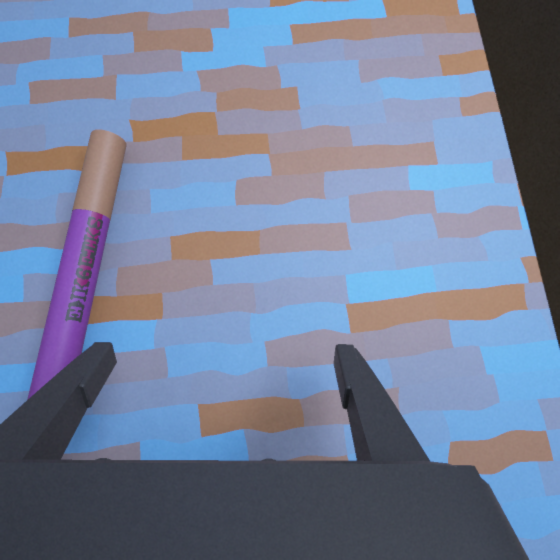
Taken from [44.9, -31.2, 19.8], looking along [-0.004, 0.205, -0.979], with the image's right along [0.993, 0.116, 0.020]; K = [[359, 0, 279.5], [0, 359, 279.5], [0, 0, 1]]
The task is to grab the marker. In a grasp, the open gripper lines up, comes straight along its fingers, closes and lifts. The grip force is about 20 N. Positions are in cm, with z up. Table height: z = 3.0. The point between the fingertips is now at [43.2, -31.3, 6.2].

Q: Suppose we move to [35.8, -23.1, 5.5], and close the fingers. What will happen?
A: The fingers miss it, and close on air.

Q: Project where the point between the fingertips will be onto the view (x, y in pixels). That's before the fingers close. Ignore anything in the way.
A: [87, 143]

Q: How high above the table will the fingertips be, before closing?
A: 2.5 cm
